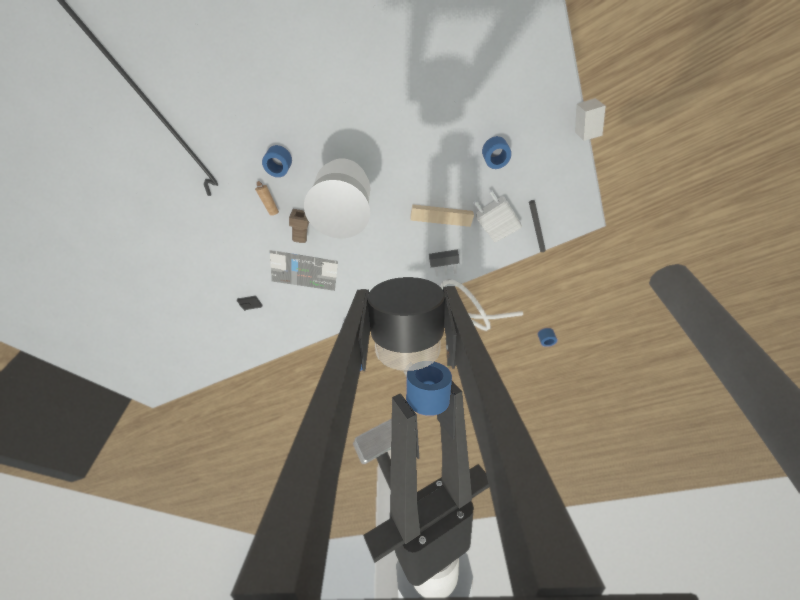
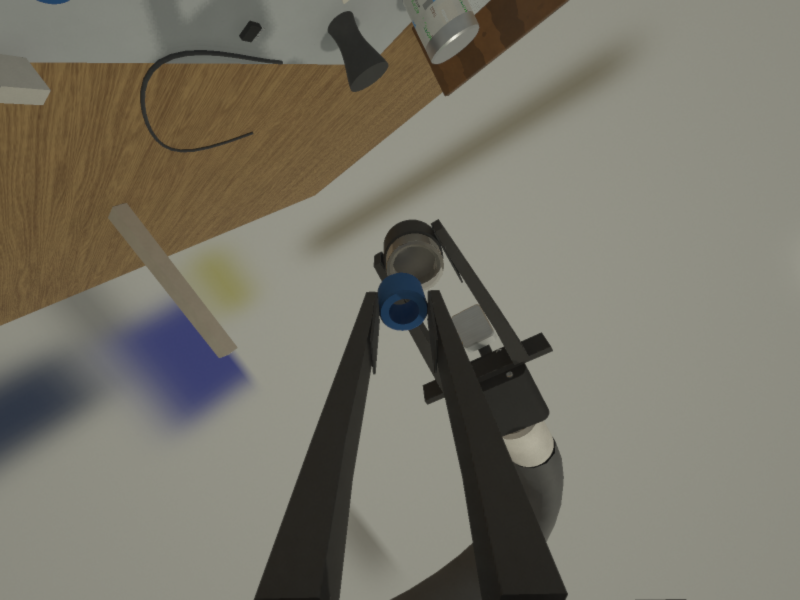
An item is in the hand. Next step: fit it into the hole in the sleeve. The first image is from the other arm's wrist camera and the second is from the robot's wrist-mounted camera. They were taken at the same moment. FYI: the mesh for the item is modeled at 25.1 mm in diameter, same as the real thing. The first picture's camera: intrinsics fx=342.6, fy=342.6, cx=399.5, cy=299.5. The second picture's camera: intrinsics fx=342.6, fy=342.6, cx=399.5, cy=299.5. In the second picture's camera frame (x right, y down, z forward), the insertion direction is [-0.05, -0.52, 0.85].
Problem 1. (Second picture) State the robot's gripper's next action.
Swing the item's tail end 3.6° to the left, pivoting on its leading end. Move the item 10.5 mm to the right and 4.4 mm nearer to the camera. Then push it straight in.
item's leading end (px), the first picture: (429, 374)
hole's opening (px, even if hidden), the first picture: (407, 349)
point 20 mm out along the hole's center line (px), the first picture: (408, 377)
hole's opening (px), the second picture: (415, 268)
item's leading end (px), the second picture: (400, 292)
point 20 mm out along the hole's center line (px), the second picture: (418, 284)
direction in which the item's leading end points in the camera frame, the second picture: [-0.11, -0.54, 0.84]
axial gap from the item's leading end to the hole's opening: 18.4 mm
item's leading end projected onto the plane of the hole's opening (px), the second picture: (398, 277)
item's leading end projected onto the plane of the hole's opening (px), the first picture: (429, 348)
